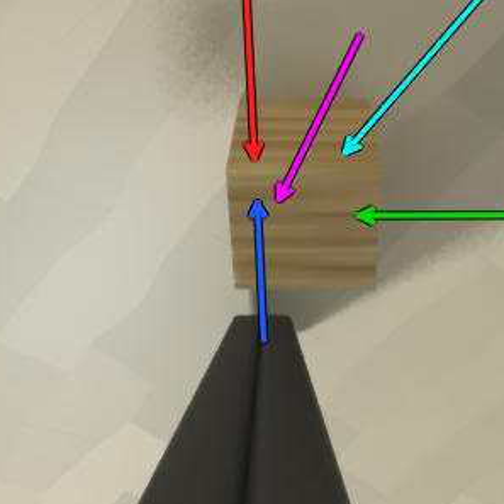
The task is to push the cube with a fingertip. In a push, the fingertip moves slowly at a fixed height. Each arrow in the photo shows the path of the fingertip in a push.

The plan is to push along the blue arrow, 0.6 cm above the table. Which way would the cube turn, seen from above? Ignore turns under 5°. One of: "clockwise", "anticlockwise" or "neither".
clockwise
